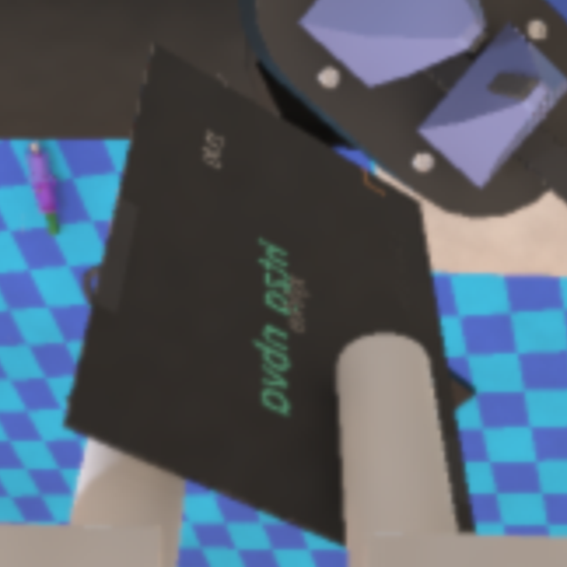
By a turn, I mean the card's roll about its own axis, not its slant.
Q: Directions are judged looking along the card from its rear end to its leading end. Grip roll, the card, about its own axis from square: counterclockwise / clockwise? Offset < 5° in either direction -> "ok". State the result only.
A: clockwise
